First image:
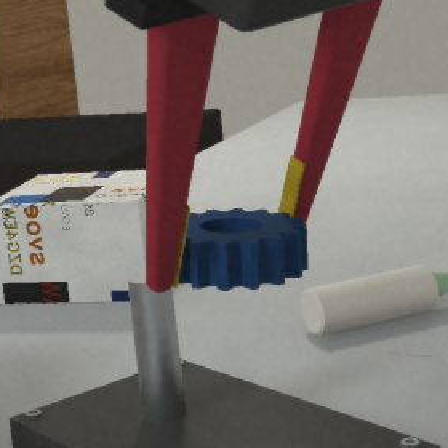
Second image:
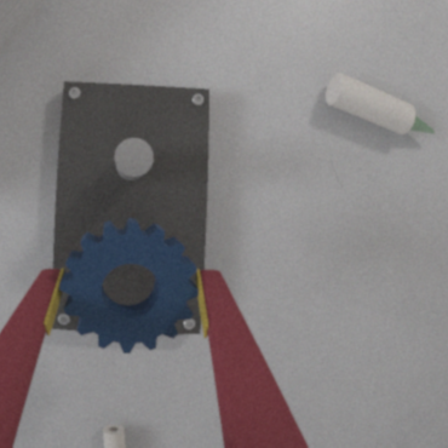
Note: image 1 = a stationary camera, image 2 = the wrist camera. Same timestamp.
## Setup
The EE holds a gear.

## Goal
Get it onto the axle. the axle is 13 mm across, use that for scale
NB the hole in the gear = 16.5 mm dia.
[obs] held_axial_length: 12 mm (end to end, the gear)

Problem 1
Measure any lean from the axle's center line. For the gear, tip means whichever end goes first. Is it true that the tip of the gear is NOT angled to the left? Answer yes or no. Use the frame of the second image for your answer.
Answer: no
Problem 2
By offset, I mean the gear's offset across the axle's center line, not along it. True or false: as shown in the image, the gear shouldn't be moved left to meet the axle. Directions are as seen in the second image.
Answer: True
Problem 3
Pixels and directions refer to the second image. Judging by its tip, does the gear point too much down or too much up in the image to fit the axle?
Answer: up
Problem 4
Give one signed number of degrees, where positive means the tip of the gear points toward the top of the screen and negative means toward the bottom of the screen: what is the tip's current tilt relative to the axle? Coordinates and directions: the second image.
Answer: 3
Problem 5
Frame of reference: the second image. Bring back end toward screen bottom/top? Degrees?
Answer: Toward screen top, 3°
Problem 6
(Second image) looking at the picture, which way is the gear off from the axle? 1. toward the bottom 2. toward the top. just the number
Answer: 1
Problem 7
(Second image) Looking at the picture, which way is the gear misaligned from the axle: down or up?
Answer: Down
